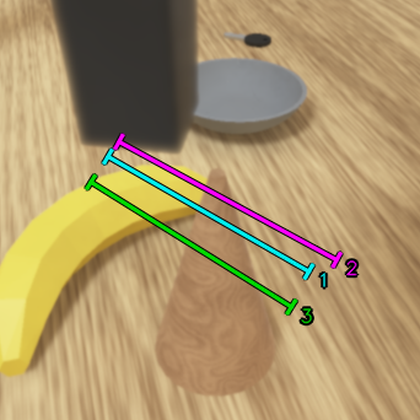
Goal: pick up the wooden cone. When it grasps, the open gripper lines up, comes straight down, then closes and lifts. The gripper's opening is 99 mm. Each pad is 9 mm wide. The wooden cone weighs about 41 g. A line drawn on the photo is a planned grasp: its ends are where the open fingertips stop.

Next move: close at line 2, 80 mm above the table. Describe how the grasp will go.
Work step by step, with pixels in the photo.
Open fingertips: [119, 141] and [336, 259]
Way in: clear.
The fingers overlap it by 9 mm from their tips.
Width at the pads: 8 mm
Once gripped, the pads press on it about 15° from head-on.
Weight: about 41 g
Center of mass: [215, 304], 0 mm horizontally from the middle of where it's gripped
The pads can hold that.
Answer: It's held firmly, and lifts cleanly.
